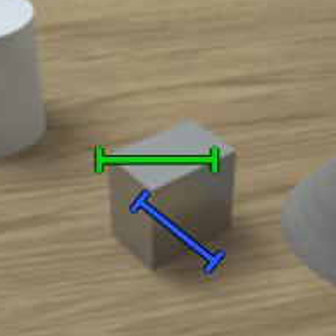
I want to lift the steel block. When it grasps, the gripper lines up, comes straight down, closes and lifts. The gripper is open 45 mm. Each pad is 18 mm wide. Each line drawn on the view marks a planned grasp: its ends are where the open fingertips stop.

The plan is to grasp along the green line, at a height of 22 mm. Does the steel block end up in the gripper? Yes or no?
No
